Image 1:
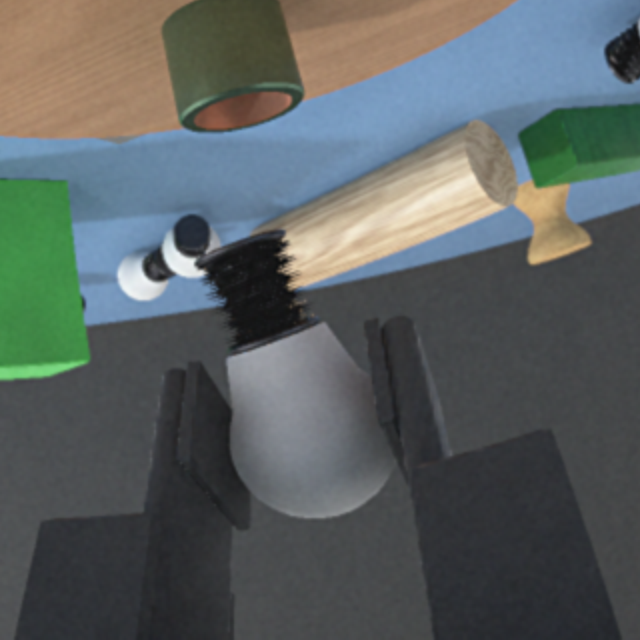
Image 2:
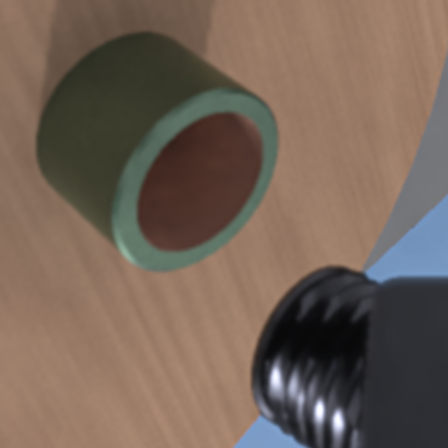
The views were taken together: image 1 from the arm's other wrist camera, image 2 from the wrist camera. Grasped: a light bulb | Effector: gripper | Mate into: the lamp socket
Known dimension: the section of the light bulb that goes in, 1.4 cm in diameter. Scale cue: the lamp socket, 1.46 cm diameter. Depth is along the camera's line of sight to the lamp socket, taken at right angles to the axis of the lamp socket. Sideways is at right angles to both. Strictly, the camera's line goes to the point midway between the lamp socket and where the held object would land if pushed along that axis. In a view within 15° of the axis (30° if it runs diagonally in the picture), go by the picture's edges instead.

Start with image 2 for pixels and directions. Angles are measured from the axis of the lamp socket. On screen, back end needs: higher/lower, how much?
Lower, 6°
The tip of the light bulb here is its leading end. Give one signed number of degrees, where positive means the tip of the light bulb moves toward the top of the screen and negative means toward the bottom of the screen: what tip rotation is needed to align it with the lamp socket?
6
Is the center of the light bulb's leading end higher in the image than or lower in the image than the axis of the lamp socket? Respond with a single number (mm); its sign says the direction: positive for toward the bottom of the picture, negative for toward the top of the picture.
5
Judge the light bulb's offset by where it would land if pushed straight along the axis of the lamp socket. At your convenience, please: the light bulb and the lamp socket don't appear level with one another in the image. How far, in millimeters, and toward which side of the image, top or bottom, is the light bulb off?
Toward the bottom, 5 mm
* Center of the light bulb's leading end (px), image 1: [238, 245]
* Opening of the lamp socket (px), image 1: [243, 111]
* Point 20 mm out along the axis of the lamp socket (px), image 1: [275, 243]
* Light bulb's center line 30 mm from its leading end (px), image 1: [318, 445]
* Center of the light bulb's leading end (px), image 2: [309, 340]
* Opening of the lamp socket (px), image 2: [202, 181]
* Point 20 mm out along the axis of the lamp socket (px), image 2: [336, 288]
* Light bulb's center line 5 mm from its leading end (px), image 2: [348, 365]
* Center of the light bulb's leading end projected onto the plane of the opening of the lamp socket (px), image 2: [184, 232]
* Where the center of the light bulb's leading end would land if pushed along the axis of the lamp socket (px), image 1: [209, 115]
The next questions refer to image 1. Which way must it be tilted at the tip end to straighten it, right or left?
right
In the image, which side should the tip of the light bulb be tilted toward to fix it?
Right
